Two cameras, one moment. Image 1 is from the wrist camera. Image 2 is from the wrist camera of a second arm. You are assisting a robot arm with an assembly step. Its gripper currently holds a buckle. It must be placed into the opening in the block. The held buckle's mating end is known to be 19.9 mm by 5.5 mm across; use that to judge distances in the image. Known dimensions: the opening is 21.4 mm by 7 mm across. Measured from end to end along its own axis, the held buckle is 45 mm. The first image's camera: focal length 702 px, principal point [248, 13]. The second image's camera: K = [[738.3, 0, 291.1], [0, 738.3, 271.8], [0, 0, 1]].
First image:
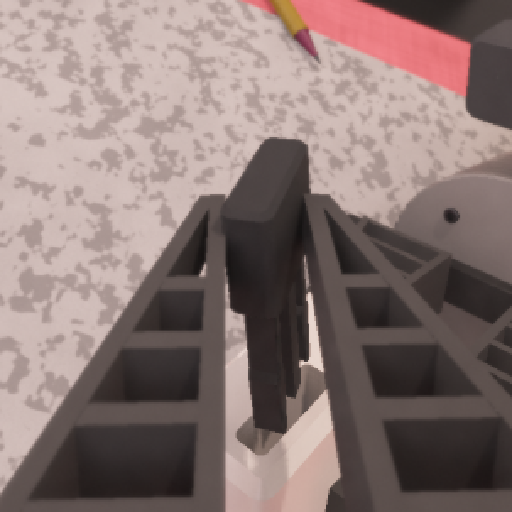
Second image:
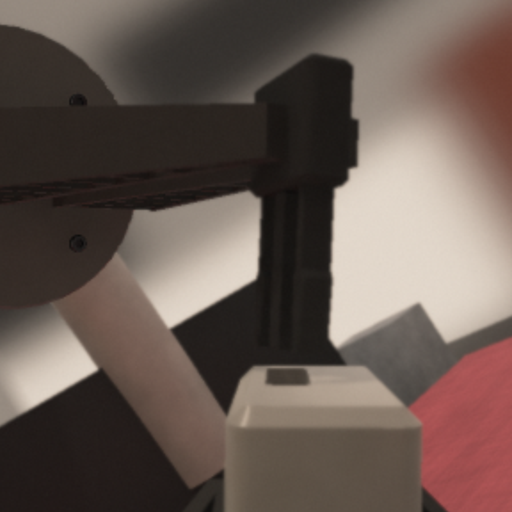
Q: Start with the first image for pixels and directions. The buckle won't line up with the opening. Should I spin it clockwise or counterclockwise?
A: Spin it 22.8° clockwise.

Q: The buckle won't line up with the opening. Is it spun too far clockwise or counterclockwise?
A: It's spun 22.8° too far counterclockwise.

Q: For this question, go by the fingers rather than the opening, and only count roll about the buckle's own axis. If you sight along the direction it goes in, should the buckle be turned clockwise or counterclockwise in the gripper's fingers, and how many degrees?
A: Counterclockwise, 20.4 degrees

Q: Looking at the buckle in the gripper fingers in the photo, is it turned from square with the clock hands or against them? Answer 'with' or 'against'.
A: with
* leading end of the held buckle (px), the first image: [283, 388]
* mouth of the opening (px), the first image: [285, 406]
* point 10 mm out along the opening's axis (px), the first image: [284, 363]
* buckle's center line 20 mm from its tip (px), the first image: [276, 298]
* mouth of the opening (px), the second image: [287, 375]
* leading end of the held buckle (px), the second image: [289, 349]
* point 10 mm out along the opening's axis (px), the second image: [288, 314]
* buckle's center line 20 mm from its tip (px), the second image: [294, 226]
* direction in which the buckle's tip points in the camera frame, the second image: [-0.04, 1.00, -0.04]
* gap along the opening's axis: 4.2 mm
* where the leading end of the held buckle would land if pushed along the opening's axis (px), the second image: [288, 375]
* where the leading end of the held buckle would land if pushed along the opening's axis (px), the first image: [284, 406]
